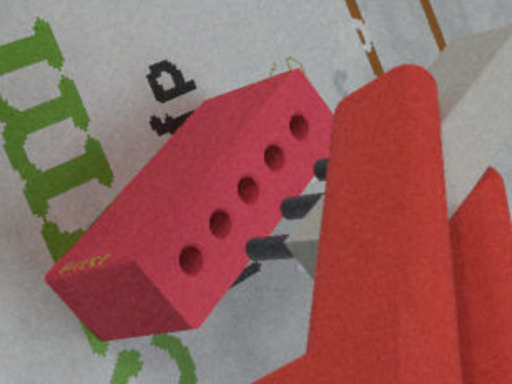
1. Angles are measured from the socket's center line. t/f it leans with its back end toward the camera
true
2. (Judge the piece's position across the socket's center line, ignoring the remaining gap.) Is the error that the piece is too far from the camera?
No
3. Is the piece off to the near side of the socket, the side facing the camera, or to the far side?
near
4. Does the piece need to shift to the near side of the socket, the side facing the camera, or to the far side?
far
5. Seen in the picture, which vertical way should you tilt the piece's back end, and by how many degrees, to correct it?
Up, 4°
